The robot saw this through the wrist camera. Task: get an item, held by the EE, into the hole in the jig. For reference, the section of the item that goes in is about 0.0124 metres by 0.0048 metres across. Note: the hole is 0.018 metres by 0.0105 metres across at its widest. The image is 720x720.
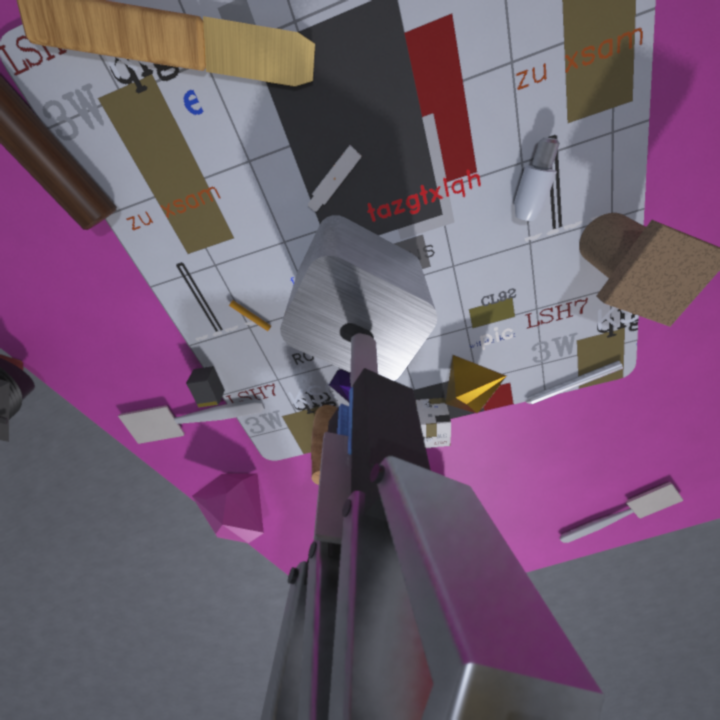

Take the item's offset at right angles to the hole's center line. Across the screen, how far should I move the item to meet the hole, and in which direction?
3 mm to the left

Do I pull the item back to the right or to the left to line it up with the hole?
left

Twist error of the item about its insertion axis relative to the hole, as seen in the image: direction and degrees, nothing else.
counterclockwise 13.1°

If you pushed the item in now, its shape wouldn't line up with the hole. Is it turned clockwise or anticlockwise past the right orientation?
It's turned anticlockwise past it.

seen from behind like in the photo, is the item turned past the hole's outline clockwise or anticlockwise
anticlockwise

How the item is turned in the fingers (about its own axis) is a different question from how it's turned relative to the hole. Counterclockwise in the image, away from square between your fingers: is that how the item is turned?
Yes

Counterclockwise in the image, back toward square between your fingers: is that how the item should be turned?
No
